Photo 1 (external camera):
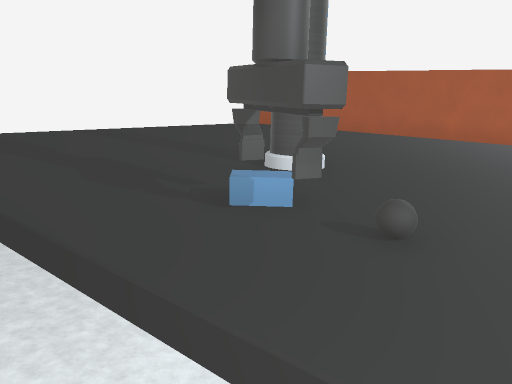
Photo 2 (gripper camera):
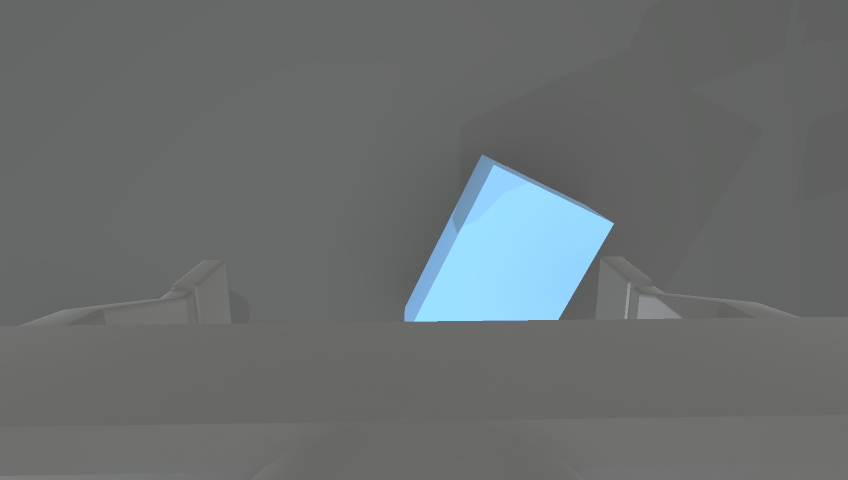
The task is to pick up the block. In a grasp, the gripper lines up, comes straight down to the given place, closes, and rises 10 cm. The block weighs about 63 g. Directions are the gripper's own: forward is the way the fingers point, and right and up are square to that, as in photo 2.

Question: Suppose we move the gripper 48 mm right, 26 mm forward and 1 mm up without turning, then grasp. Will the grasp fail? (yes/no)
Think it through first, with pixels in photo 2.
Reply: Open fingertips: (399, 271) and (712, 268)
Their height above the table: 12 mm
Way in: clear.
The fingers overlap it by 16 mm from their tips.
Width at the pads: 44 mm
Once gripped, the pads press on it head-on.
Weight: about 63 g
Center of mass: (499, 269), 1 mm horizontally from the middle of where it's gripped
The pads can hold that.
Answer: no
